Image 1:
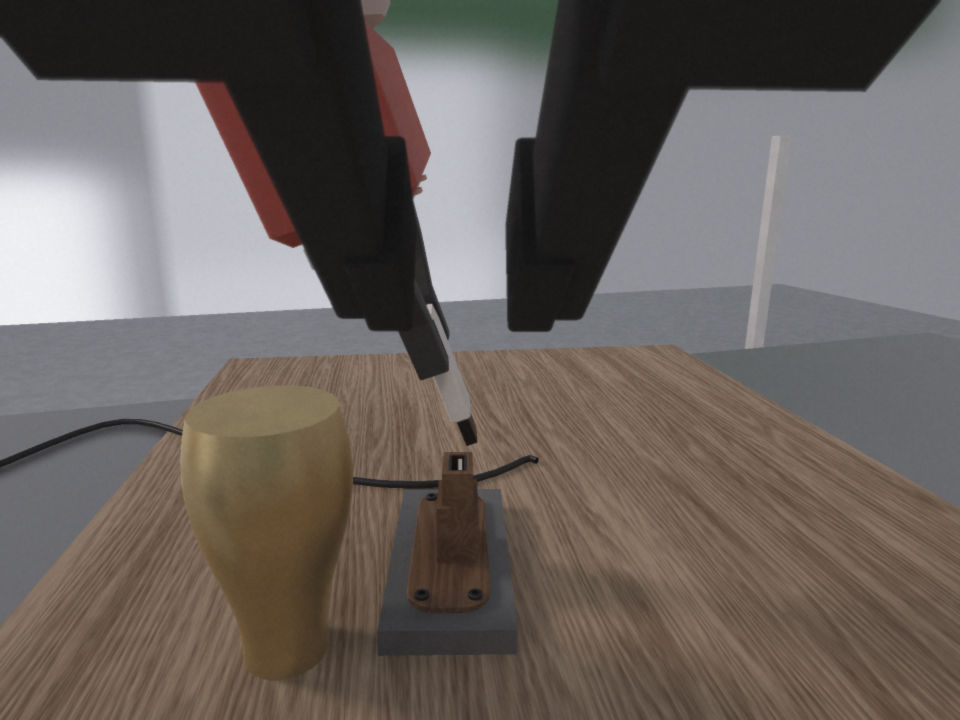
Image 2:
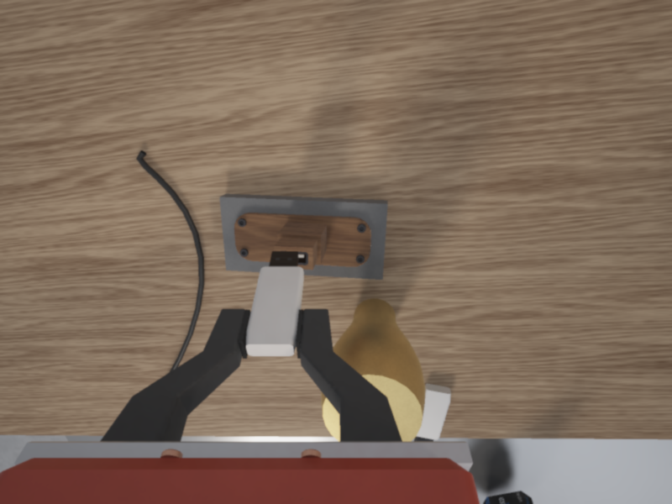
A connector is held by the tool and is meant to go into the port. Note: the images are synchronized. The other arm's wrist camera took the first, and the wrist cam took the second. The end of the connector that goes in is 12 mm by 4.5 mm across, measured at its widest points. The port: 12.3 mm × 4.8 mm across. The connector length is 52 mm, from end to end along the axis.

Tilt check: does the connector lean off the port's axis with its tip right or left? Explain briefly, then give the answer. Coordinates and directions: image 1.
Tip at (471, 436)
20 mm back along its center line: (453, 391)
If it were straight, that would be at (471, 386)
The difference has a component of 18.2 px left
At about 2.73 px/mm, that's 18.2 / 2.73 = 6.7 mm
Its back end leans asin(6.7 / 20) = 20° that way, so its tip points right
Final answer: Right
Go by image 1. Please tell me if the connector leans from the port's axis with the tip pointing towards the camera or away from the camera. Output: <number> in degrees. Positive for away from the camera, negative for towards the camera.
7
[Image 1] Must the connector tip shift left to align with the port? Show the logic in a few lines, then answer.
Tip at (471, 436), port at (457, 462)
Gap along the axis ≈ 9.9 mm
Pushed straight in, it lands at (471, 460)
Its miss has a component of 13.8 px right
Scale that way ≈ 2.63 px/mm
Offset = 13.8 / 2.63 = 5.2 mm
Final answer: Yes
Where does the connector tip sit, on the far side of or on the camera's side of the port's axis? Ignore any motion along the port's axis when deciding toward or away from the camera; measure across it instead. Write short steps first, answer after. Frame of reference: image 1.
Image 1: tip at (471, 436), port at (457, 462)
Image 2: tip at (285, 254), port at (293, 258)
Let g be the gap along the axis, d the offset away from image 1's camera, and s the offset to the right in image 1
s ≈ 5.3 mm
In image 1 it looks 9.6 mm out along the axis: 0.9 g + 0.43 d - 0.01 s = 9.6
In image 2 it looks -4.0 mm across the axis (right is positive): -0.87 d - 0.49 s = -4.0
Solving: g = 10.0 mm, d = 1.6 mm
Final answer: Far side
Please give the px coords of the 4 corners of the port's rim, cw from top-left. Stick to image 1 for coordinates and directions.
(451, 455), (464, 455), (464, 469), (451, 469)
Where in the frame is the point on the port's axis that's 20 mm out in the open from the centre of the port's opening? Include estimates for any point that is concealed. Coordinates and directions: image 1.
(457, 413)
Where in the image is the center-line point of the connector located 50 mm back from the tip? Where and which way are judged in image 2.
(270, 345)
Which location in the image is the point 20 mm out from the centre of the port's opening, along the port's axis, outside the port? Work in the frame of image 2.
(283, 274)
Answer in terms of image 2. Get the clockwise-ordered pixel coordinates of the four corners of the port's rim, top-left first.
(281, 252), (306, 254), (306, 263), (281, 261)
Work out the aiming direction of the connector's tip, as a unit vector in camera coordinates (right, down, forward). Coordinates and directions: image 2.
[0.00, -0.64, 0.77]
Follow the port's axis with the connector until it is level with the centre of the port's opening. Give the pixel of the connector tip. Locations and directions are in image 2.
(290, 247)
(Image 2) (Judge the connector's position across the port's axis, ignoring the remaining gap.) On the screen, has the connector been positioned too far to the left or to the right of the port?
It has been positioned too far to the left.
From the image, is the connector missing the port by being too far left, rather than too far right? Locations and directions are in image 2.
Yes
